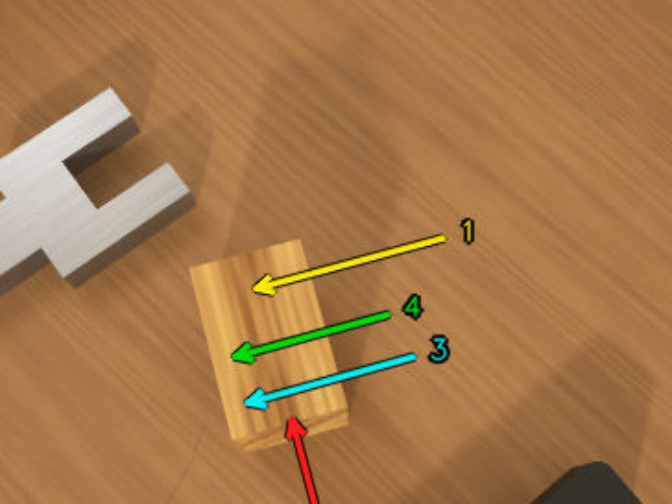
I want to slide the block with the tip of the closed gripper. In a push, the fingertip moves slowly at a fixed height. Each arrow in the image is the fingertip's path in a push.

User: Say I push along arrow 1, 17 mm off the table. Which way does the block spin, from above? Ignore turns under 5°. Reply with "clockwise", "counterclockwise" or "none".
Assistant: counterclockwise
